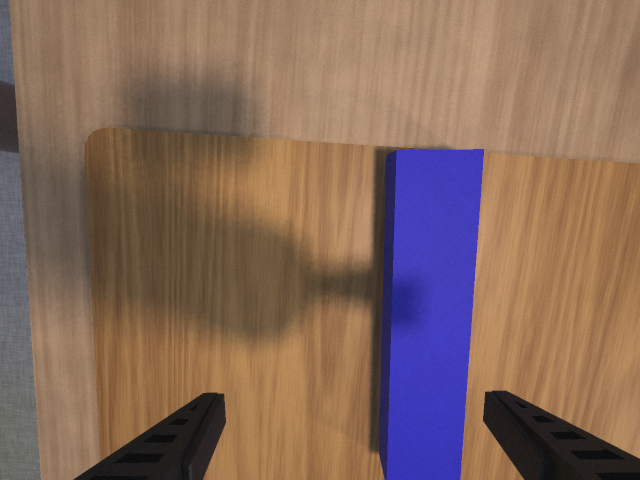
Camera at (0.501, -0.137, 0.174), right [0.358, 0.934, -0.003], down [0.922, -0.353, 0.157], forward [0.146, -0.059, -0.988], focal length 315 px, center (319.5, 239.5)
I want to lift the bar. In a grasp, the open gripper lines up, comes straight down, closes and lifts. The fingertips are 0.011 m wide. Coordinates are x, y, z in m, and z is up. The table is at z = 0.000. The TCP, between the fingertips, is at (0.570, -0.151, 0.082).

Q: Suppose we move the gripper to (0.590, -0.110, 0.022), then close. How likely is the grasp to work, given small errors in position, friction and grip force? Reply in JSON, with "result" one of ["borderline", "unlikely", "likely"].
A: {"result": "borderline"}
